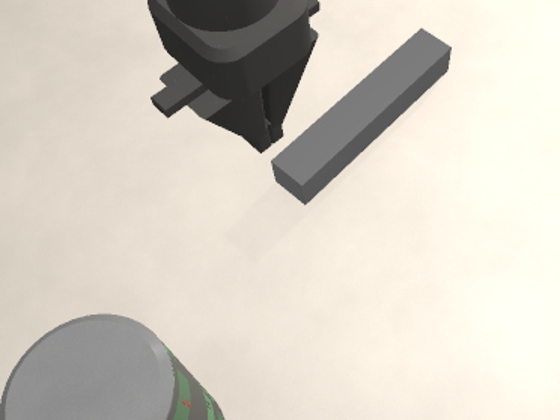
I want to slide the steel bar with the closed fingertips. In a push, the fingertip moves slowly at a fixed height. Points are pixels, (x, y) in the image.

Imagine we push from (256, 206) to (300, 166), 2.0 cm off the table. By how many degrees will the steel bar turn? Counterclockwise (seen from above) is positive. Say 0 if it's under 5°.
0
